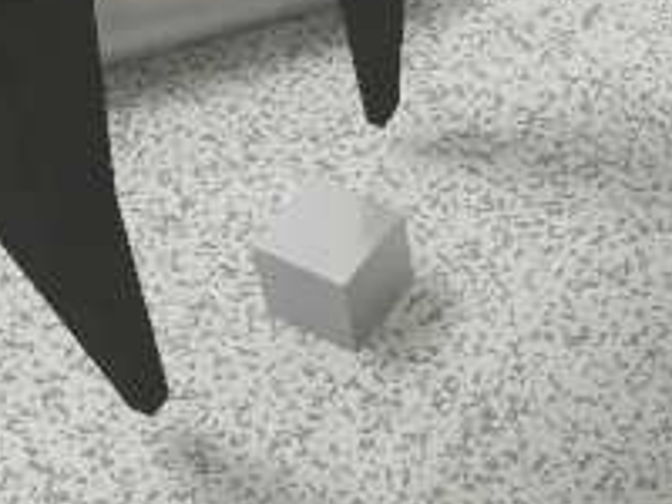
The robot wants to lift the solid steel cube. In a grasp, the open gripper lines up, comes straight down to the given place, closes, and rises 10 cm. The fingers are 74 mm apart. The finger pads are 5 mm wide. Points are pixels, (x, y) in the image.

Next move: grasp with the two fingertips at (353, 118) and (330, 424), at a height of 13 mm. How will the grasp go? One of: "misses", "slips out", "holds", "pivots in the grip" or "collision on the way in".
holds
